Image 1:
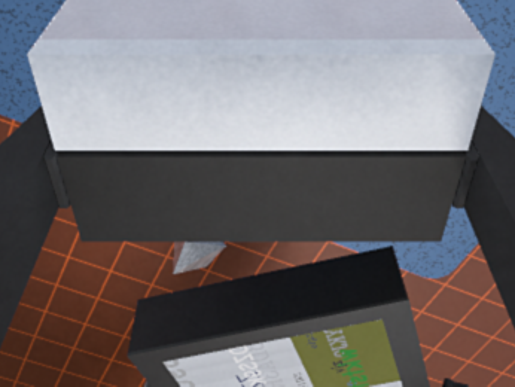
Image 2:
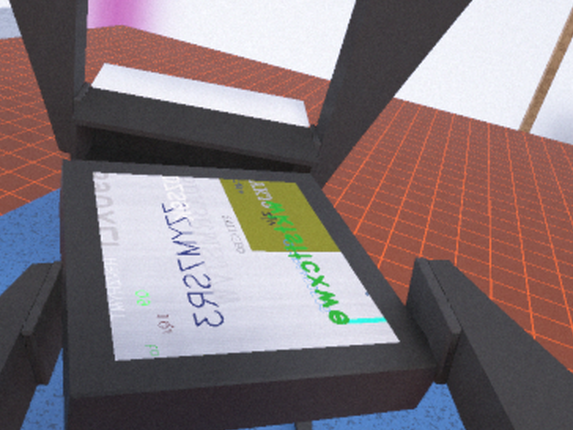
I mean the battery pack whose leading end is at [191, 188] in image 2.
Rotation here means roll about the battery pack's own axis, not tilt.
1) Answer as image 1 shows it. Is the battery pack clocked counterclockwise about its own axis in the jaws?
Yes

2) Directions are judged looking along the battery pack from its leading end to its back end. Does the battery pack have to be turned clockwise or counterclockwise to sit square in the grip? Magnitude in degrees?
Clockwise, 15 deg

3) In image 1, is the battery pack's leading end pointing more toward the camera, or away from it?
Toward

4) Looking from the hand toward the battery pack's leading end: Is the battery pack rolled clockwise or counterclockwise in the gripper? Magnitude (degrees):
Clockwise, 15 deg
